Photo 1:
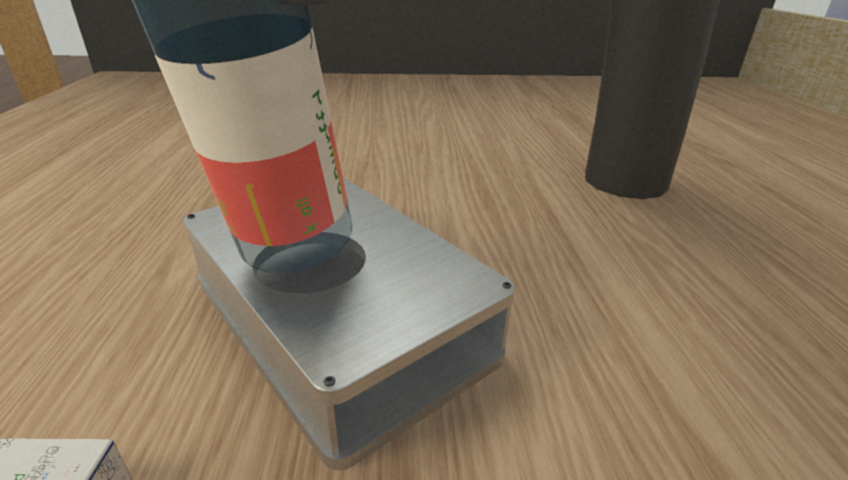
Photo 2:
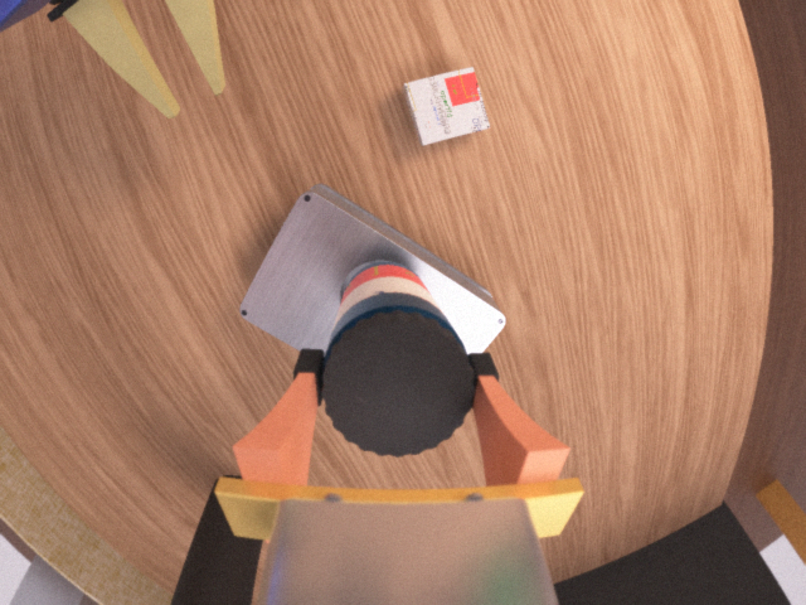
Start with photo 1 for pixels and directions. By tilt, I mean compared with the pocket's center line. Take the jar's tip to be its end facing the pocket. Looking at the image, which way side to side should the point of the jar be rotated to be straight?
Left

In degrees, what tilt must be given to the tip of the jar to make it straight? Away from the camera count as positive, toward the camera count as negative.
-7°

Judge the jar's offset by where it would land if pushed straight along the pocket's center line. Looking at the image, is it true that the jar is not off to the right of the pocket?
Yes

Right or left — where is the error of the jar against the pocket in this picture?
Left
